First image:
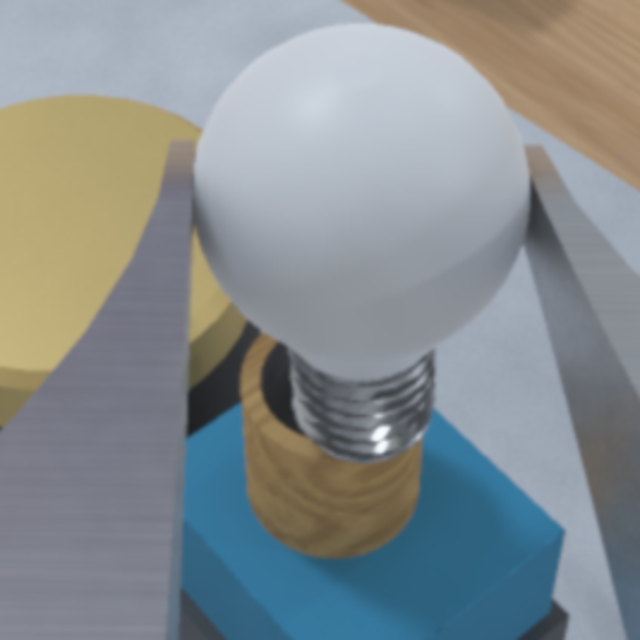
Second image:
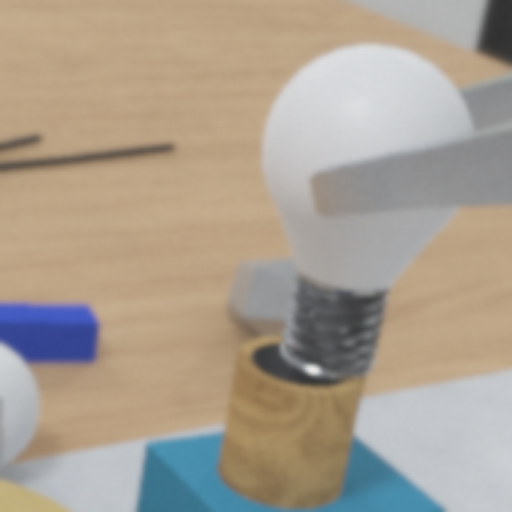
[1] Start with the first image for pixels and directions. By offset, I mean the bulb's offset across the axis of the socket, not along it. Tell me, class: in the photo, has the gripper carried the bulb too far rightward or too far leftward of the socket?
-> It has carried it too far rightward.
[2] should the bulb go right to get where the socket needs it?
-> no
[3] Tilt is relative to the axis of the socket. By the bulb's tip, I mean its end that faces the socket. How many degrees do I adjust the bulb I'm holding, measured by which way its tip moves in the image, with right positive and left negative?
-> -2°
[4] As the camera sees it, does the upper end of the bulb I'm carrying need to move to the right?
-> Yes
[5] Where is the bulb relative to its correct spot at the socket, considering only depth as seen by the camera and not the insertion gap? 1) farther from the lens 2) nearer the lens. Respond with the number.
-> 2
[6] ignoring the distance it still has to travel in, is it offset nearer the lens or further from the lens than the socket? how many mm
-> nearer the lens, 3.8 mm
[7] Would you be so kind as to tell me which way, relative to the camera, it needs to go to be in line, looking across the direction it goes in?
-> Away from the camera
